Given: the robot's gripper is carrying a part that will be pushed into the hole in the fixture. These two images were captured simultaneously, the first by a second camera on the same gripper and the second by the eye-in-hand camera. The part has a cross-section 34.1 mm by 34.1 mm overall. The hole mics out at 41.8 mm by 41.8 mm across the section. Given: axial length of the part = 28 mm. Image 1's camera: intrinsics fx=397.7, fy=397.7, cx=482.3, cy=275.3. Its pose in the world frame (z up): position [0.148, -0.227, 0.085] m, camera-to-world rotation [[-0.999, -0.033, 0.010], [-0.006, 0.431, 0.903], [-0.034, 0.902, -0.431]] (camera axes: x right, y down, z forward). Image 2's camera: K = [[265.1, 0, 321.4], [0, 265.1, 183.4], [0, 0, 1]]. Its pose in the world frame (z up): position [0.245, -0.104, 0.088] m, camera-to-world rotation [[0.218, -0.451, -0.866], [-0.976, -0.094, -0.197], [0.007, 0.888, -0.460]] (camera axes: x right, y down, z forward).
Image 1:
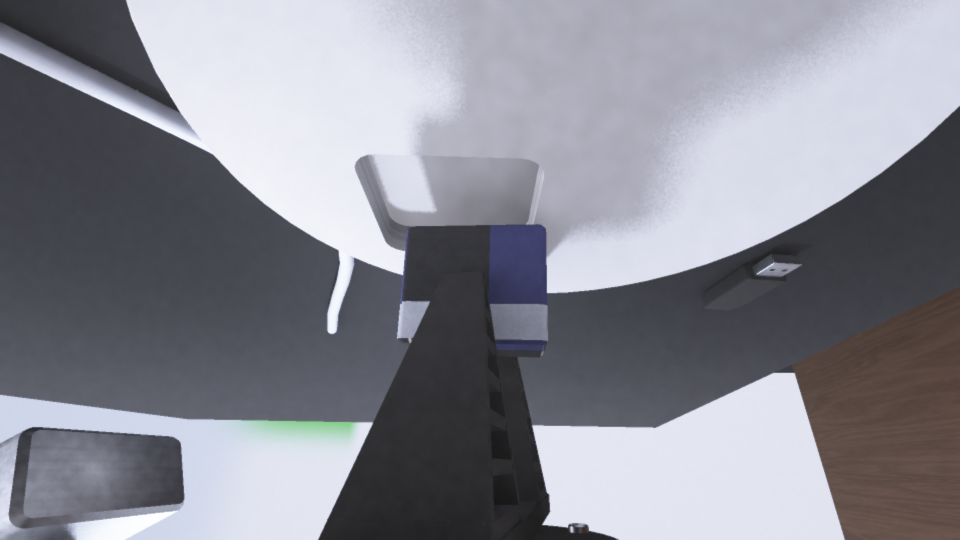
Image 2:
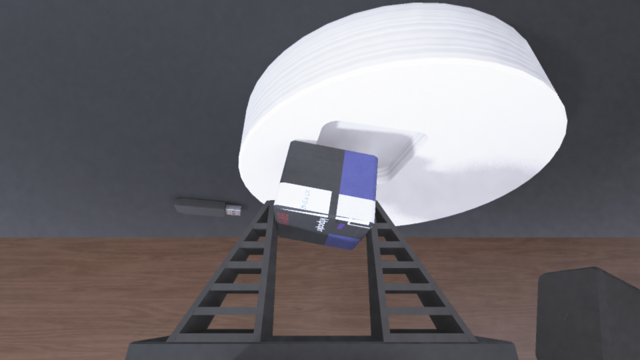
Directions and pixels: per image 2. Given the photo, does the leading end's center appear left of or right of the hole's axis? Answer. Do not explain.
Left
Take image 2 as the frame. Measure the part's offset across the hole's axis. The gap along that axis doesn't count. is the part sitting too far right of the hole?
no
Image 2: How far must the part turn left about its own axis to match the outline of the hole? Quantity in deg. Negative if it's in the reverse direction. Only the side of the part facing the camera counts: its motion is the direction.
-6
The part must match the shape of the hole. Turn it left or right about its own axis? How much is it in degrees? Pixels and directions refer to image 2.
Right, 6°
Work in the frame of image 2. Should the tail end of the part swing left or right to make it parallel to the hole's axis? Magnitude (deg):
Right, 9°
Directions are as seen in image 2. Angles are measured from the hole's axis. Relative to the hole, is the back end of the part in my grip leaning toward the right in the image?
No
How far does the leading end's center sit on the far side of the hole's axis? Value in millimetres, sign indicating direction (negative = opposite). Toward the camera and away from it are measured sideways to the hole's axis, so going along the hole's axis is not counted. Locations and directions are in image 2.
+3.1
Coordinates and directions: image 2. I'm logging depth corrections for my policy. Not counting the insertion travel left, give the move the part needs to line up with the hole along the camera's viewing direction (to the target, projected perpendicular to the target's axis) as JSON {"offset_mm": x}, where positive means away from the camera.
{"offset_mm": -3.1}
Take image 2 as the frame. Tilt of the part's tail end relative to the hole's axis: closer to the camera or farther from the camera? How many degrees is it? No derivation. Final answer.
Closer, 3°
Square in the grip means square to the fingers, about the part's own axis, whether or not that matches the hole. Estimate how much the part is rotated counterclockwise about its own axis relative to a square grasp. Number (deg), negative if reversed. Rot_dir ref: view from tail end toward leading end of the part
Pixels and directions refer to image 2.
-6
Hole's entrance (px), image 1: [453, 213]
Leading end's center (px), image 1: [482, 248]
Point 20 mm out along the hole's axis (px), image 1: [448, 284]
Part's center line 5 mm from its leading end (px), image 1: [481, 265]
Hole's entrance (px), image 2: [361, 158]
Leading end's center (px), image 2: [329, 169]
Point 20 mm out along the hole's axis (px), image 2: [365, 201]
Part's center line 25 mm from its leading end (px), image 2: [320, 223]
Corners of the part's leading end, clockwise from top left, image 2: [292, 139], [376, 155], [357, 193], [292, 180]
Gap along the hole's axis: 3.0 mm
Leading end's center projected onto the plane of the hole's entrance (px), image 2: [329, 164]
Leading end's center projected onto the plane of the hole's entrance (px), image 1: [482, 239]
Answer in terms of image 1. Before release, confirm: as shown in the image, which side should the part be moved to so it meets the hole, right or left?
Left
